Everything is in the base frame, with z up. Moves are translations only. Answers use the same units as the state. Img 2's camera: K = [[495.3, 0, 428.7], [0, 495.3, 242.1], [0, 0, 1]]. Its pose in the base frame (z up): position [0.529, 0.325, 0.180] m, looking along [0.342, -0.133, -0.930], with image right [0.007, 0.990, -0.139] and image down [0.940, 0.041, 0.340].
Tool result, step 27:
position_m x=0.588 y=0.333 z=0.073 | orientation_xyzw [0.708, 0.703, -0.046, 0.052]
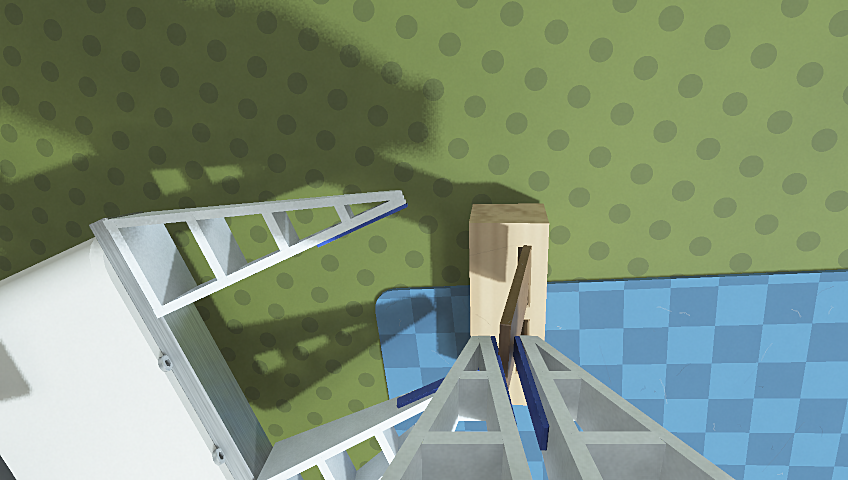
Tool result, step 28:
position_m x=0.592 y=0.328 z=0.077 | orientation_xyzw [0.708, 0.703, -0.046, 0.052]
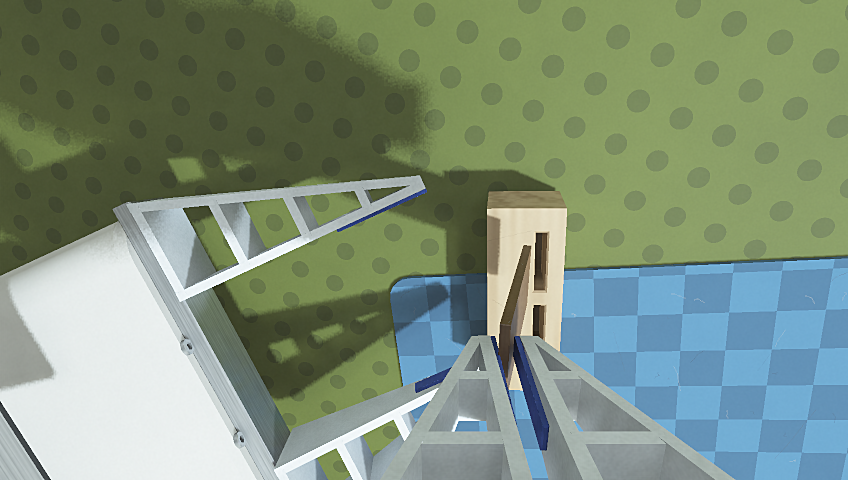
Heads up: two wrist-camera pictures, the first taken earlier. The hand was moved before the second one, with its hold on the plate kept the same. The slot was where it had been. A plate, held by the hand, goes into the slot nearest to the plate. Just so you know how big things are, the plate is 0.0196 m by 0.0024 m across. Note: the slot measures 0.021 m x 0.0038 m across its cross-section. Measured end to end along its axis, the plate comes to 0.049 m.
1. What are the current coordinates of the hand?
x=0.592 y=0.328 z=0.077
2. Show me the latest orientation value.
[0.708, 0.703, -0.046, 0.052]
